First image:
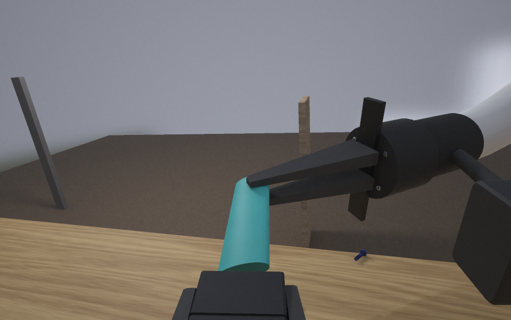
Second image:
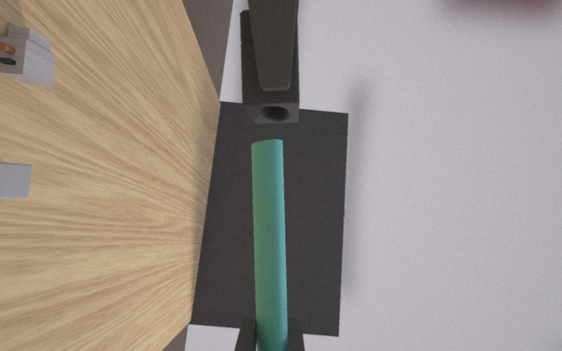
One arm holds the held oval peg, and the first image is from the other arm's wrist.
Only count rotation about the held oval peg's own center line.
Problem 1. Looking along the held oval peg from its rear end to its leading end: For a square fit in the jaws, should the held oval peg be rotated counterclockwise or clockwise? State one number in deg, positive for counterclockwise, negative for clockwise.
18.6
